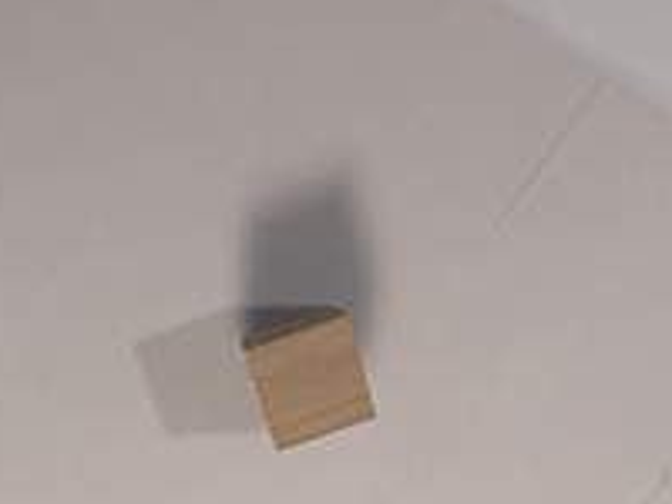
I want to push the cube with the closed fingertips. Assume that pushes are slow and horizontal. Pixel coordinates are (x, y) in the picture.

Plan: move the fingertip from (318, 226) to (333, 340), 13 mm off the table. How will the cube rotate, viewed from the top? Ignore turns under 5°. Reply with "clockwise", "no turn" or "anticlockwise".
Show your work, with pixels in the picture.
In the picture, it goes mostly down.
The center of mass is at (305, 376).
The push's line passes right of the center of mass.
Pushing down, right of the center of mass, turns it clockwise.
Answer: clockwise
